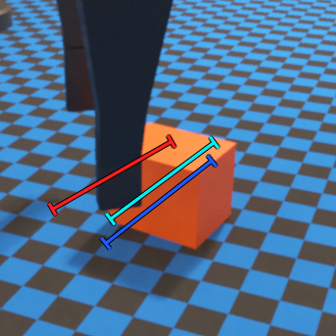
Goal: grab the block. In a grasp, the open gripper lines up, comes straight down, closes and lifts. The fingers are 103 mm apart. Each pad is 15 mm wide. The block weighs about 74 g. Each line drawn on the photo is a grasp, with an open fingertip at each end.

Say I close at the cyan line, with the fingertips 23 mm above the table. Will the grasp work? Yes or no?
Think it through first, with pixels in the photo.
Open fingertips: (110, 219) and (214, 142)
Way in: clear.
The fingers overlap it by 18 mm from their tips.
Width at the pads: 39 mm
Once gripped, the pads press on it head-on.
Weight: about 74 g
Center of mass: (171, 182), 2 mm horizontally from the middle of where it's gripped
The pads can hold that.
Answer: Yes
